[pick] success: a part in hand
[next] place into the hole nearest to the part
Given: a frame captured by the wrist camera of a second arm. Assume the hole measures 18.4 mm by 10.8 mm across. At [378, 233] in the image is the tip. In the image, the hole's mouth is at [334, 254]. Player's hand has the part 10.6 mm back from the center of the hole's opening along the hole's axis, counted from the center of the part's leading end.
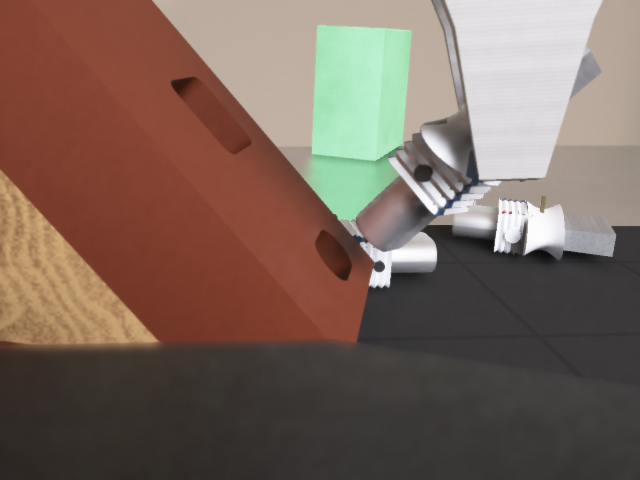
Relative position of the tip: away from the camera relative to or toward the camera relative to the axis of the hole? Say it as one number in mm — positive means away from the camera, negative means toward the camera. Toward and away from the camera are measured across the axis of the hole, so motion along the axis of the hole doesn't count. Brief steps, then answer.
Tip at [378, 233], hole at [334, 254]
Gap along the axis ≈ 10.6 mm
Pushed straight in, it lands at [340, 262]
Its miss has a component of 0.8 px away from the camera
Scale that way ≈ 1.33 px/mm
Offset = 0.8 / 1.33 = 0.6 mm
Answer: 0.6
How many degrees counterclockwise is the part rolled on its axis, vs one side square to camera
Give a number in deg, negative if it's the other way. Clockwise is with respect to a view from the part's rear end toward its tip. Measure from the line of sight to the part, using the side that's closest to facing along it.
-12
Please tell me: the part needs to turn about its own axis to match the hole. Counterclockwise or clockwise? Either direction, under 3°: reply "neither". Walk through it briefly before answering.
Across its tip, its midline runs from [364, 215] to [392, 250]
Matched to the hole, that would run from [362, 217] to [394, 248]
So it's rolled about 20° clockwise
Answer: counterclockwise
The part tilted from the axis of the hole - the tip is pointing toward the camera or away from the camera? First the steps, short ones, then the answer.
If it were straight, the part would be seen about 77° from end-on
It's seen about 71° from end-on
Its rear end leans 77 - 71 = 6° toward the camera, so its tip points away from the camera
Answer: away
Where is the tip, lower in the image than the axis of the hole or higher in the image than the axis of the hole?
lower
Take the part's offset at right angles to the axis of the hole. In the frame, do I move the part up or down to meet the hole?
up
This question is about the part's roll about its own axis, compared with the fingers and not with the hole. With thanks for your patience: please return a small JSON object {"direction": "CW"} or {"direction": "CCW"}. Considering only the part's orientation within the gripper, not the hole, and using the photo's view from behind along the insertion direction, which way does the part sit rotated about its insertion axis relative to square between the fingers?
{"direction": "CW"}
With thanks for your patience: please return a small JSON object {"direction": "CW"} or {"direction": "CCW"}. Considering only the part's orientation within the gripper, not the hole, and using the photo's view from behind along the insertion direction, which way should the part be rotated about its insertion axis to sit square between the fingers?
{"direction": "CCW"}
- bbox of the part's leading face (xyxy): [355, 215, 400, 251]
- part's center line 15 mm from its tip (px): [429, 186]
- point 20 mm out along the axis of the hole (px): [406, 198]
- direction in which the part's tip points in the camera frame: [-0.67, 0.63, 0.39]
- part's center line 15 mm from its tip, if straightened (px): [434, 189]
